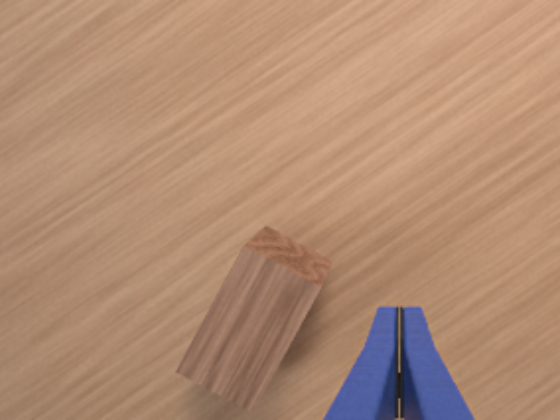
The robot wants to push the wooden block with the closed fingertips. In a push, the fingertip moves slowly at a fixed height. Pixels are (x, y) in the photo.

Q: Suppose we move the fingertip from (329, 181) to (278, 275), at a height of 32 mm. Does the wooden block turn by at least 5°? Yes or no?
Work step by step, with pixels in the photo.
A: In the photo, it goes mostly down.
The center of mass is at (259, 312). Projected to the push's height, it's at (251, 325).
The push's line passes through the center of mass.
Pushing down, through the center of mass, slides it with almost no turn.
Answer: No
